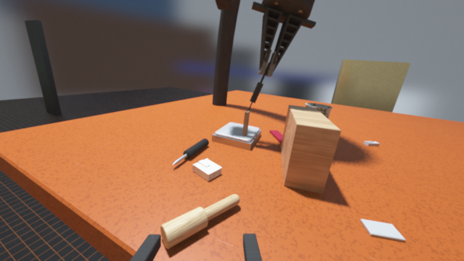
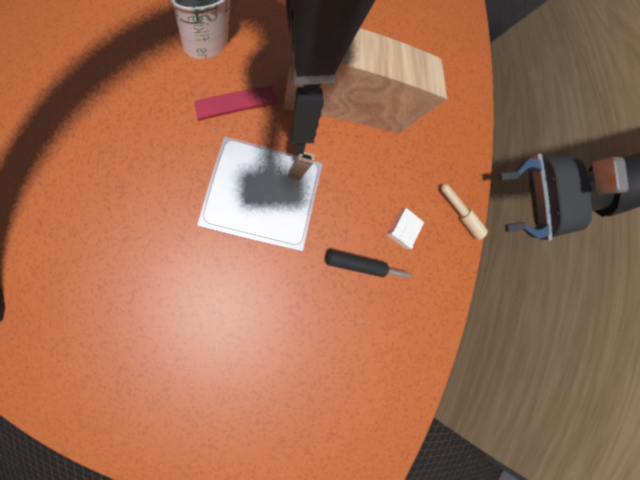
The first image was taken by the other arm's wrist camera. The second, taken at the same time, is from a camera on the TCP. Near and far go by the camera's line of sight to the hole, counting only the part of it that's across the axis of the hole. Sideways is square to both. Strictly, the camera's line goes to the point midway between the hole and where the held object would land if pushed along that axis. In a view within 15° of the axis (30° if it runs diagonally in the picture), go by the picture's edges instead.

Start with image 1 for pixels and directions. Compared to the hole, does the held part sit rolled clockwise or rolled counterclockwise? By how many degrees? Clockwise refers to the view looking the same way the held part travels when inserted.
Hard to tell from this view: probably between 0 deg and 28 deg counterclockwise. I'd look again from closer, or from another side.
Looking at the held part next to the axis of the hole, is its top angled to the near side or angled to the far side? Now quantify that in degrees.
5 deg to the far side
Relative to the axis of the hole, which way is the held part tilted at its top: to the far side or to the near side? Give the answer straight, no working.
far side
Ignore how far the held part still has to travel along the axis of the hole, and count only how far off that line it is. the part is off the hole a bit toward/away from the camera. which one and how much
away, 4.7 mm
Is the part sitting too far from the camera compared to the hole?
Yes
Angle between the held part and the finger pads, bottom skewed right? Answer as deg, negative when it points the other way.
-6
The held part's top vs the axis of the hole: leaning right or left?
right
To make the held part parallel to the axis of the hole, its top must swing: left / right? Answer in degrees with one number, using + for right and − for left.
-17
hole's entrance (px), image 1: (247, 111)
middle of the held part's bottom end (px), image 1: (248, 110)
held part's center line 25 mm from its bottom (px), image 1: (255, 95)
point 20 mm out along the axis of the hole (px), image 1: (248, 98)
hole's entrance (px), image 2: (307, 156)
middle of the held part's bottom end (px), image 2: (299, 153)
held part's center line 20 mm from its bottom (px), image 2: (303, 130)
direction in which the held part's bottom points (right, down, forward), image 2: [-0.16, 0.36, 0.92]
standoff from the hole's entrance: 0.5 mm
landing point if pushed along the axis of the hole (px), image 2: (299, 153)
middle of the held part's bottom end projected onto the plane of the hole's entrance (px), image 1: (248, 110)
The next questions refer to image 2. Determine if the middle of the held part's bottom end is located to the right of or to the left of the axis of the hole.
left
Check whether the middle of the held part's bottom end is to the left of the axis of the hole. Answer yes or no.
yes
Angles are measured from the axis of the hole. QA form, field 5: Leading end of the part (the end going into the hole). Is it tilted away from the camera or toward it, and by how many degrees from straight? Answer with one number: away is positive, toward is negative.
-12°
